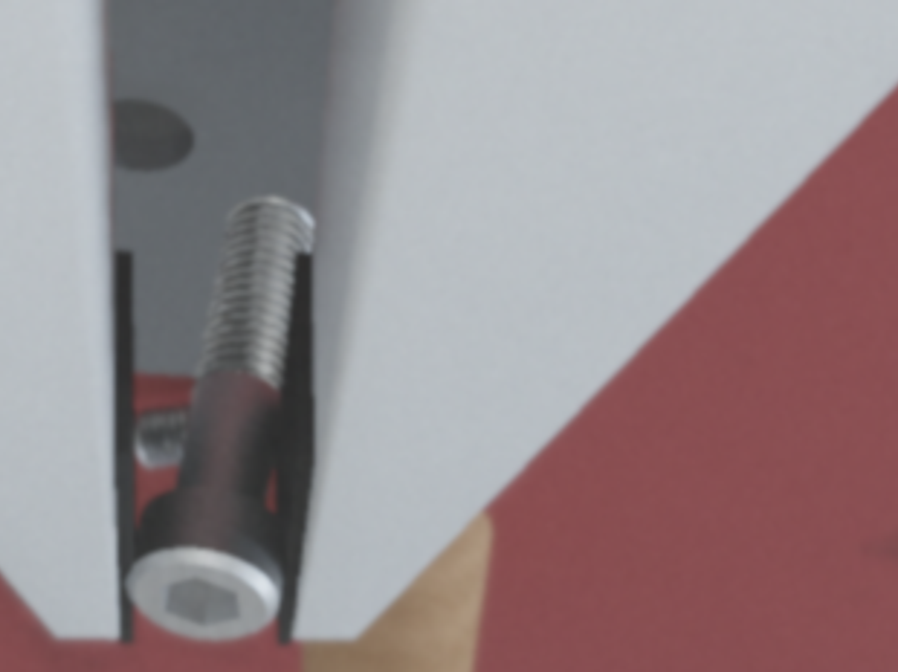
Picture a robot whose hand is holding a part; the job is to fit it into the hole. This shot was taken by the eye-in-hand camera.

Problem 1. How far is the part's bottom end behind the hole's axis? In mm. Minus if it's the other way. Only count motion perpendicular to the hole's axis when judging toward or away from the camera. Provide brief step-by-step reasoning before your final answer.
Tip at (271, 225), hole at (137, 136)
Gap along the axis ≈ 7.7 mm
Pushed straight in, it lands at (282, 111)
Its miss has a component of 41.4 px toward the viewer
Scale that way ≈ 11.15 px/mm
Offset = 41.4 / 11.15 = 3.7 mm
=> -3.7
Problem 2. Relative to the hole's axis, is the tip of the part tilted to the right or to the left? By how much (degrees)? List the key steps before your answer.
Tip at (271, 225)
20 mm back along its center line: (216, 519)
If it were straight, that would be at (240, 545)
The difference has a component of 27.9 px to the left
At about 19.34 px/mm, that's 27.9 / 19.34 = 1.4 mm
Its back end leans asin(1.4 / 20) = 4° that way, so its tip points to the right
=> Right, 4°
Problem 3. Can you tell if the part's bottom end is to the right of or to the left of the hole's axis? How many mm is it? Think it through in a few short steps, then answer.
Tip at (271, 225), hole at (137, 136)
Gap along the axis ≈ 7.7 mm
Pushed straight in, it lands at (282, 111)
Its miss has a component of 141.4 px to the right
Scale that way ≈ 17.52 px/mm
Offset = 141.4 / 17.52 = 8.1 mm
=> Right, 8.1 mm
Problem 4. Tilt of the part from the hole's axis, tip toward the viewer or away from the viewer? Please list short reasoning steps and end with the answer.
Tip at (271, 225)
20 mm back along its center line: (216, 519)
If it were straight, that would be at (240, 545)
The difference has a component of 20.4 px toward the viewer
At about 9.24 px/mm, that's 20.4 / 9.24 = 2.2 mm
Its back end leans asin(2.2 / 20) = 6° that way, so its tip points away from the viewer
=> Away
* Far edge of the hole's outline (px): (135, 171)
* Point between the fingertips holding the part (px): (205, 553)
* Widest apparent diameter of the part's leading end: 88 px
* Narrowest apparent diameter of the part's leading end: 59 px
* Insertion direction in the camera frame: [0.09, -0.93, 0.37]
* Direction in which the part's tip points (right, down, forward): [0.16, -0.87, 0.47]
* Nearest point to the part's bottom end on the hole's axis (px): (123, 247)
